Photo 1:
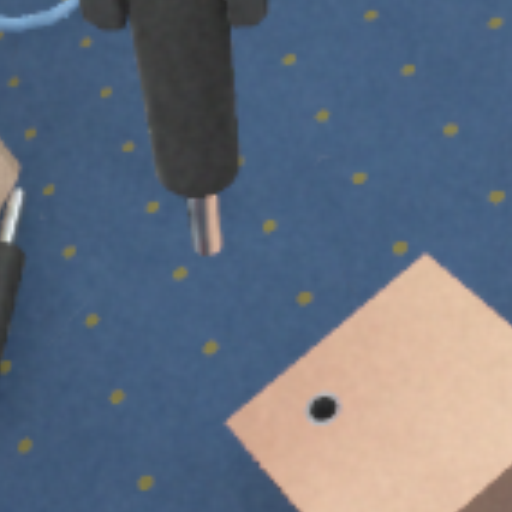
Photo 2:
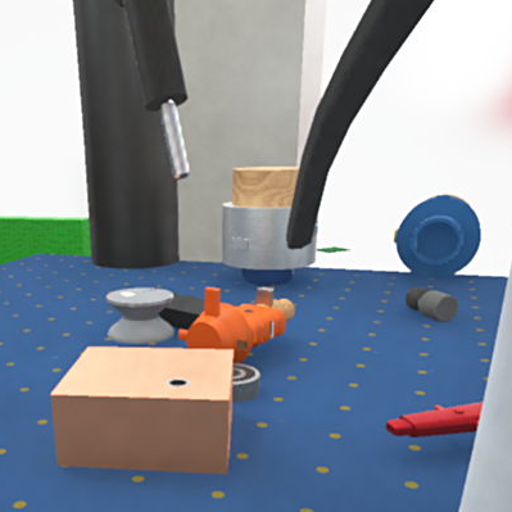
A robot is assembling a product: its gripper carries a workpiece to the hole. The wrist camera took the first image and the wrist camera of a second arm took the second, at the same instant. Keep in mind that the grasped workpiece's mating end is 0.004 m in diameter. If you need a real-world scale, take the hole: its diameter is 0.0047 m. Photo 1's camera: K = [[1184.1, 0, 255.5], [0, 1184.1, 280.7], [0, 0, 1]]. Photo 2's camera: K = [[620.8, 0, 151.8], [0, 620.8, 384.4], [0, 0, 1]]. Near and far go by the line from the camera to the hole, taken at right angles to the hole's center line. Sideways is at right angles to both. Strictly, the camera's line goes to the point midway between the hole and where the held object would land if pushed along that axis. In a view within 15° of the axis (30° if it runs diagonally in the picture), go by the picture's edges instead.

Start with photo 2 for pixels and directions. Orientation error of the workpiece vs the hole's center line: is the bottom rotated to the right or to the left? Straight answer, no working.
right
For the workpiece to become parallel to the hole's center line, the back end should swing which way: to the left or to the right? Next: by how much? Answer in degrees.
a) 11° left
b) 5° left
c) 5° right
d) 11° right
d
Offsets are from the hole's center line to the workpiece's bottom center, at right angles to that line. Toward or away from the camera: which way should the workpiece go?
Toward the camera
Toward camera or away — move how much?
1.9 mm toward the camera.
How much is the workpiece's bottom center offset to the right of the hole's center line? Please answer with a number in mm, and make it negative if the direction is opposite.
1.7
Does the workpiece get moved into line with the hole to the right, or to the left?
left
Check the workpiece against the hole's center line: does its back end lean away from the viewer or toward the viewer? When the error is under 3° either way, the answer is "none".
away
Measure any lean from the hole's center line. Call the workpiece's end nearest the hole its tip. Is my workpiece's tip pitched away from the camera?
No.
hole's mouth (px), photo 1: (323, 408)
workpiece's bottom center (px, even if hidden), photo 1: (207, 245)
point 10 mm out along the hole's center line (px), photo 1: (305, 381)
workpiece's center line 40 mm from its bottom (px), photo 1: (182, 36)
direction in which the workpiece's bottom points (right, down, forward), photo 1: [0.03, 0.53, 0.85]
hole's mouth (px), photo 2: (177, 382)
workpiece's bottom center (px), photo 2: (182, 177)
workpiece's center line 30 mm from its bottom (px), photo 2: (156, 51)
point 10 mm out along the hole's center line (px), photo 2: (177, 347)
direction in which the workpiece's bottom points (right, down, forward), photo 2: [0.21, 0.97, 0.11]
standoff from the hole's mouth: 53.1 mm
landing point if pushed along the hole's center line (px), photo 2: (184, 380)
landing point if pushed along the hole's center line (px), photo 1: (323, 422)
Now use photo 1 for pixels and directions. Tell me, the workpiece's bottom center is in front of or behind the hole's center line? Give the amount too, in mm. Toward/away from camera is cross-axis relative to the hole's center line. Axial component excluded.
in front, 2.3 mm
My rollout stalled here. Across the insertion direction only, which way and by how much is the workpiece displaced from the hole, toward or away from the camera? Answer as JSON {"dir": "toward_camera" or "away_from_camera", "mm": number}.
{"dir": "toward_camera", "mm": 2.3}
